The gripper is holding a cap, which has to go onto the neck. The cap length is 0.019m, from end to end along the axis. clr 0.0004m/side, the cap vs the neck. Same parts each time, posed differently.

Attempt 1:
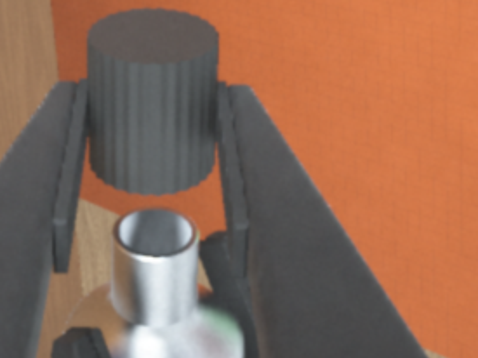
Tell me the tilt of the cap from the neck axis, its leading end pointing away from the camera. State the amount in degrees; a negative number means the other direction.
-1

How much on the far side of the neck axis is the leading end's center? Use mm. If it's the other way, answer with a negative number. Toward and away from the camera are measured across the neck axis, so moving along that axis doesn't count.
6.3

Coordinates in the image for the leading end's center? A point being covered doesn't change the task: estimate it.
(151, 159)

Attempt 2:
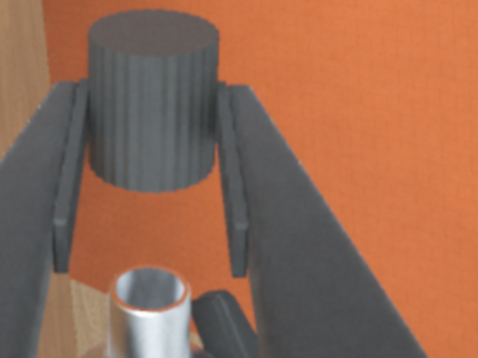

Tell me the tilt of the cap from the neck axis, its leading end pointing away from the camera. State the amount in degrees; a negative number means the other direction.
0

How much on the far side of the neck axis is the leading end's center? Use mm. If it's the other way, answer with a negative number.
0.0

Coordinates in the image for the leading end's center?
(151, 160)

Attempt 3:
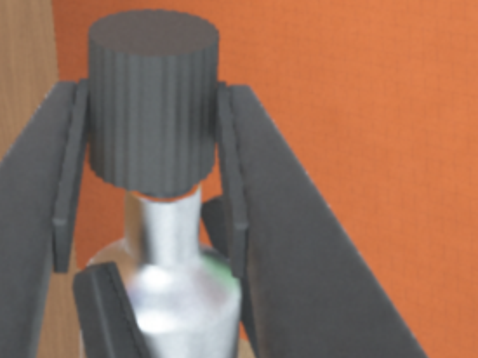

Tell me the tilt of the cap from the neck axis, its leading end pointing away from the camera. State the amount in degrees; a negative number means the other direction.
0

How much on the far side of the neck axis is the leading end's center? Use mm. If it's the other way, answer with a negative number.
-15.0

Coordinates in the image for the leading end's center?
(151, 160)

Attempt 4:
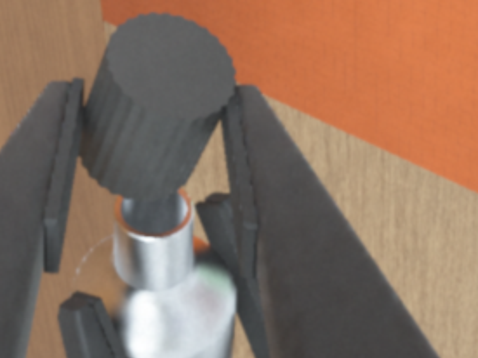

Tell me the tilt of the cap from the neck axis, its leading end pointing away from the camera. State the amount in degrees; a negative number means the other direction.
12

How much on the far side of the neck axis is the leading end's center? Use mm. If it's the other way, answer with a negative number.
1.0

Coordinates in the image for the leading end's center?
(135, 147)

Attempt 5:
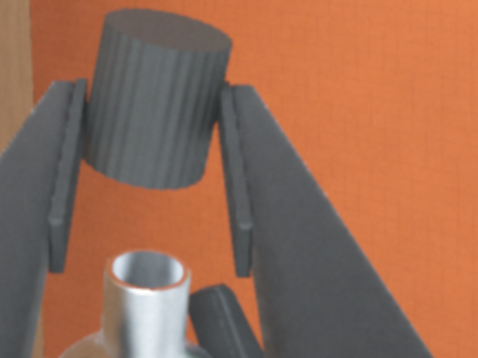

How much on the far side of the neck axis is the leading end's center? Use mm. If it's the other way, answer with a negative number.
2.2

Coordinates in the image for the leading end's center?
(141, 160)

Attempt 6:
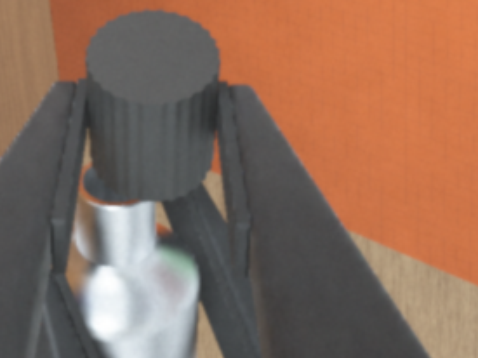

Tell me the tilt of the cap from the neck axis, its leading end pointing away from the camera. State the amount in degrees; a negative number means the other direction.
12

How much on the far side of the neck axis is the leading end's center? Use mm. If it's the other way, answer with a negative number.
-1.9

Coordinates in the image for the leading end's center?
(151, 151)

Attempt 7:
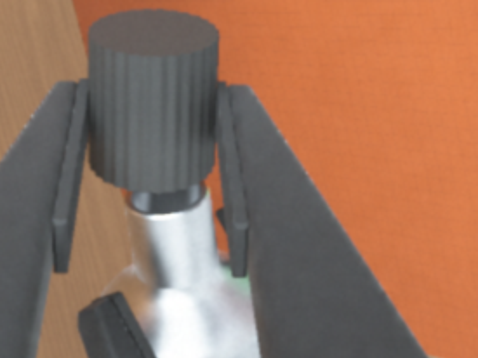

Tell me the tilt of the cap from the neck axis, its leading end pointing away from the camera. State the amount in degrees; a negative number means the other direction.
1

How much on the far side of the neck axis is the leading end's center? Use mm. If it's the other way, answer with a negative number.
2.5

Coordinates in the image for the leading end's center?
(151, 160)

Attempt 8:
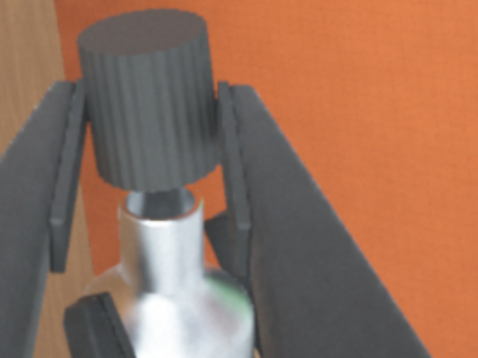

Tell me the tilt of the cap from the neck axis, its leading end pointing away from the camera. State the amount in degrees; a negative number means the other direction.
-1

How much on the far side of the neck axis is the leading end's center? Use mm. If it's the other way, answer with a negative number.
0.1

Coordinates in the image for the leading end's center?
(159, 160)
